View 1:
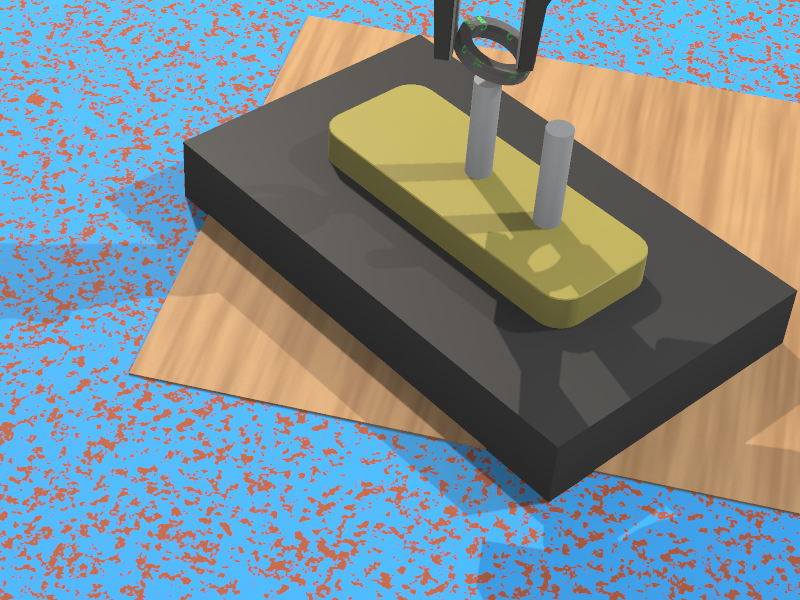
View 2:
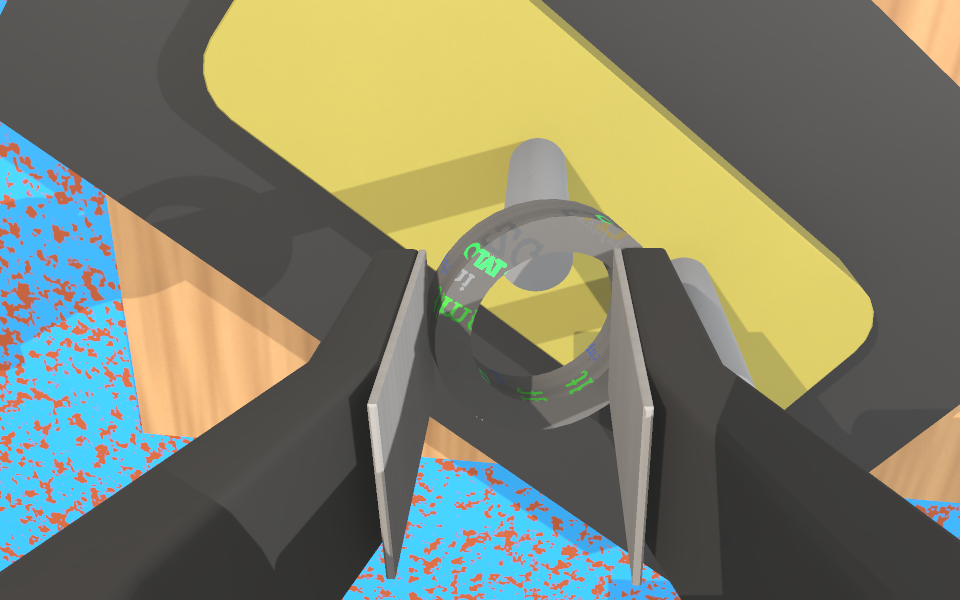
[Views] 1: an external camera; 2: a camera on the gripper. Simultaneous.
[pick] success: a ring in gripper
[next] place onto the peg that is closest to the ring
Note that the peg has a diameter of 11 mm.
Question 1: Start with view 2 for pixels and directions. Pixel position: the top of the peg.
(535, 257)
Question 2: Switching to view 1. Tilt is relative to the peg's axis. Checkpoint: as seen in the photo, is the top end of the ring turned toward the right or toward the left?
right
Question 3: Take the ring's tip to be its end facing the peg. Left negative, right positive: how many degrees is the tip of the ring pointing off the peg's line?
-19°
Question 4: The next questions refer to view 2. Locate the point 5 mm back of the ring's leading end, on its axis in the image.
(548, 324)
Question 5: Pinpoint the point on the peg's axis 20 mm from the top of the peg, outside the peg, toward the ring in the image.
(534, 322)
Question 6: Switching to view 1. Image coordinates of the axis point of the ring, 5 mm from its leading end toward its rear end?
(496, 47)
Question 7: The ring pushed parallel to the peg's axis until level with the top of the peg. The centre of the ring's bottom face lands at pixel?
(488, 82)
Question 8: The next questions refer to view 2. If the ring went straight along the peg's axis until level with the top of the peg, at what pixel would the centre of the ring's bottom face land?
(536, 271)
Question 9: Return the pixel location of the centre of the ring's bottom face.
(536, 307)
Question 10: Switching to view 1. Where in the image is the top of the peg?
(488, 79)
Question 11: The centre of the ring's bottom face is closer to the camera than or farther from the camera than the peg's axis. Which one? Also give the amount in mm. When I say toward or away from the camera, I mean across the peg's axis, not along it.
Closer, 2.1 mm
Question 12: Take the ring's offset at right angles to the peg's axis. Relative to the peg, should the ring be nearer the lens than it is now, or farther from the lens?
Farther
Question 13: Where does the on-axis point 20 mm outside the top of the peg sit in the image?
(493, 35)
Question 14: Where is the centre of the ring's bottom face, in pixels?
(490, 57)
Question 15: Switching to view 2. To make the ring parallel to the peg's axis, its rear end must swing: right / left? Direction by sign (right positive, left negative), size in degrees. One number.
-19
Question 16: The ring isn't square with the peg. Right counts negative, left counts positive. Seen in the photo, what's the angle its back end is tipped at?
-19°
